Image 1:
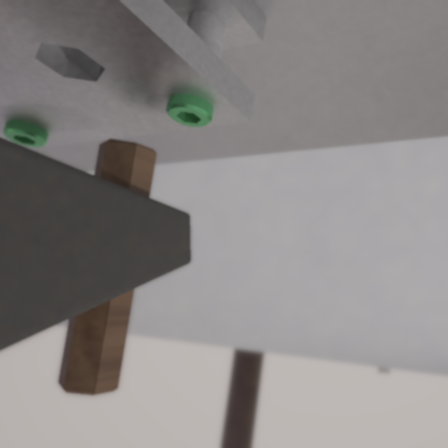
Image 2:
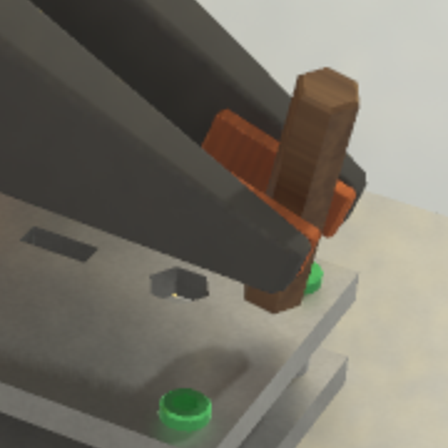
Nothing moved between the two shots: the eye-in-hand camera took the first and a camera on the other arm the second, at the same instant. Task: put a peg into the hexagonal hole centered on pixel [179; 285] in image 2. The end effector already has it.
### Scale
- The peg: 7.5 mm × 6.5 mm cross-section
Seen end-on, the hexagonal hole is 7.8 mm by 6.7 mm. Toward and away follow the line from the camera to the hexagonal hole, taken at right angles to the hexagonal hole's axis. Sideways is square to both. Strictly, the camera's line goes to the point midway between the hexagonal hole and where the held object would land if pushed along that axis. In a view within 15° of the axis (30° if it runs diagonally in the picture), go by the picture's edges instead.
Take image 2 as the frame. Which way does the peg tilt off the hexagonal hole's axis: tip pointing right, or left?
Left
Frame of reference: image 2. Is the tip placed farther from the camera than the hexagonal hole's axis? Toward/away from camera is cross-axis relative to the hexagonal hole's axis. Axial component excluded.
No
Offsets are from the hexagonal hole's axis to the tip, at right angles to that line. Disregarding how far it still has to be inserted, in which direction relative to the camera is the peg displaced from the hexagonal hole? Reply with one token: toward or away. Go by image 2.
toward
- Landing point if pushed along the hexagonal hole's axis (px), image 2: x=267, y=324
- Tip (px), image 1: x=128, y=145
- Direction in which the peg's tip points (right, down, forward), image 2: [-0.14, 0.69, 0.71]
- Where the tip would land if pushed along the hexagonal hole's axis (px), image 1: x=135, y=116
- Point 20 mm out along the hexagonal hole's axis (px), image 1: x=23, y=229
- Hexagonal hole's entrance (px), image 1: x=70, y=63
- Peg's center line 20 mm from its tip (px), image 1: x=103, y=295
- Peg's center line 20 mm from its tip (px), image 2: x=306, y=168
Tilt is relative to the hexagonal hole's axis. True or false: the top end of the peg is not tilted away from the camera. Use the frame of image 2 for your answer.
True
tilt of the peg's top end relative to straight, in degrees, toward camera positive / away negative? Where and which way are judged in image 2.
+10°
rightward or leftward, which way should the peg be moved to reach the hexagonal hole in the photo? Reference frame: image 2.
leftward
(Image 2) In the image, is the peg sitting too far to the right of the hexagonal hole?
Yes
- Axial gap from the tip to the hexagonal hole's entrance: 4.3 mm
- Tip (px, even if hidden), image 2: x=270, y=293
